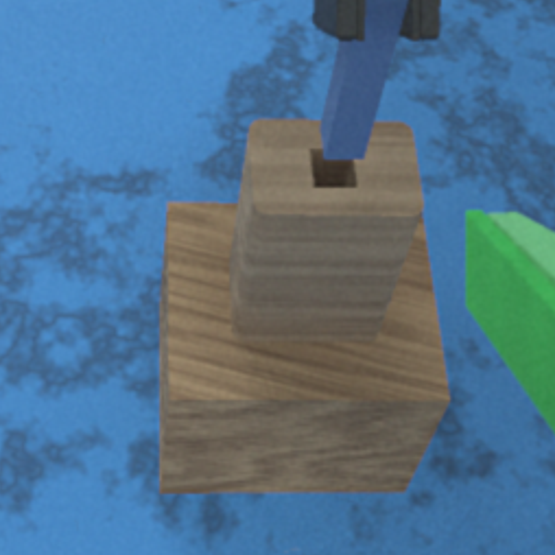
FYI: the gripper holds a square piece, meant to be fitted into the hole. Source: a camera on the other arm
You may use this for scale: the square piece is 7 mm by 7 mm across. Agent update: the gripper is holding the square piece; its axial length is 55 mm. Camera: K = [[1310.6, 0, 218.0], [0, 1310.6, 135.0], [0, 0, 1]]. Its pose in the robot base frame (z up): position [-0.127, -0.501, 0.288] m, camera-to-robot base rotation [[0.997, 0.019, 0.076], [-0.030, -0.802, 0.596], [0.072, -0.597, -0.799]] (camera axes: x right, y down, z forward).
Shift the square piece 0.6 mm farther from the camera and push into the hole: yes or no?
Yes. It's already straight, so go ahead.
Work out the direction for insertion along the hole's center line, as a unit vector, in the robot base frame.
[0.00, 0.00, -1.00]
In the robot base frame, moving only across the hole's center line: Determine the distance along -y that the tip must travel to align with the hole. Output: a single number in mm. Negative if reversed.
-0.6
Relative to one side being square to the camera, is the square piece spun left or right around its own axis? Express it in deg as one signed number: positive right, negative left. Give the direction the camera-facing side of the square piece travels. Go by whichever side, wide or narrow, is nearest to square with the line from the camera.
18
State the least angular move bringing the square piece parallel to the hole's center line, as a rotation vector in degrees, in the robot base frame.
[0, 0, 0]
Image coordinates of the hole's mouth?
(334, 168)
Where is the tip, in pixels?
(341, 143)
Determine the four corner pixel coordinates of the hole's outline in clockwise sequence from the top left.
(310, 150), (353, 151), (357, 187), (314, 186)
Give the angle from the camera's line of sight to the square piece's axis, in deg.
38
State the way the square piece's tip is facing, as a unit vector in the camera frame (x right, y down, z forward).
[-0.07, 0.60, 0.80]
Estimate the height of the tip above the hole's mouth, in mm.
8.5
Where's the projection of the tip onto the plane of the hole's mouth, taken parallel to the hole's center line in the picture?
(334, 171)
